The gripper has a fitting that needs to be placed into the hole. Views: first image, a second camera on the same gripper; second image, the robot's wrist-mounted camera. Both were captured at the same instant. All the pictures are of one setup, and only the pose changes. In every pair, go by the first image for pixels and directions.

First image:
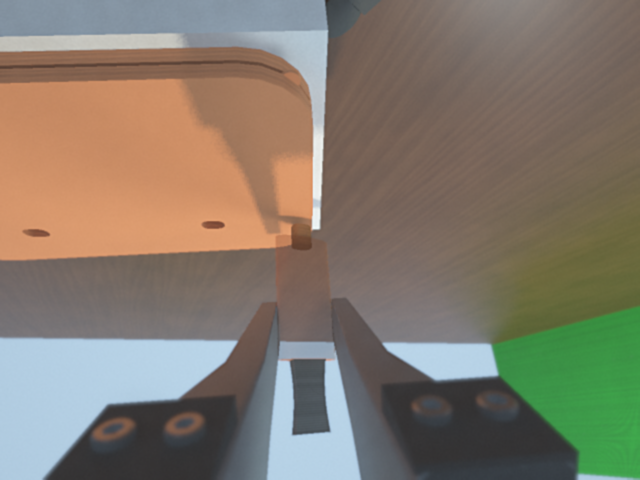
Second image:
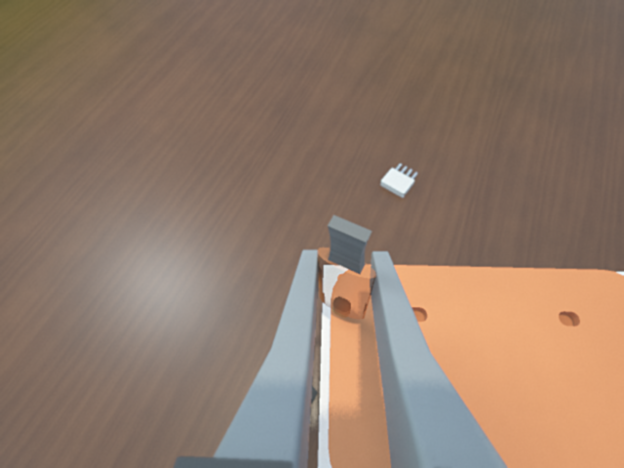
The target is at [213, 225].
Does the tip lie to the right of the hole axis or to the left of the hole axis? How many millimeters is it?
Right, 33.4 mm
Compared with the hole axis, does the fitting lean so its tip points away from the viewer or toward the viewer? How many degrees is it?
0.0°

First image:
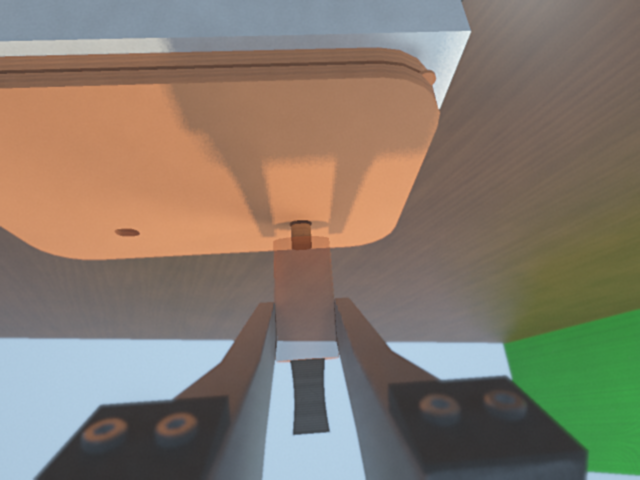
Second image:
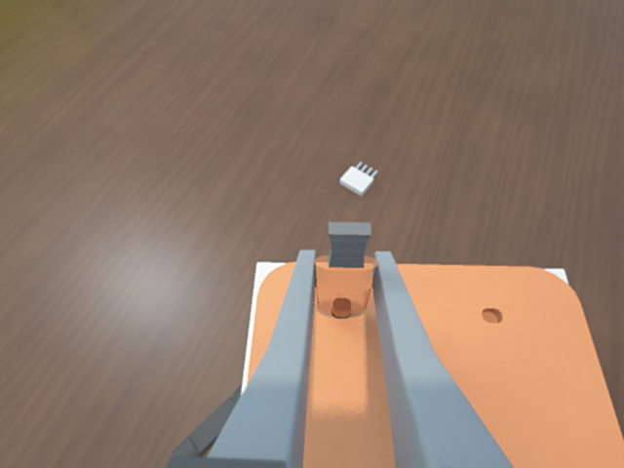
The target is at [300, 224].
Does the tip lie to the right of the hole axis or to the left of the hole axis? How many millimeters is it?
0.0 mm
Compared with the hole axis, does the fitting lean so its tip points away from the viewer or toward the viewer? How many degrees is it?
0.0°
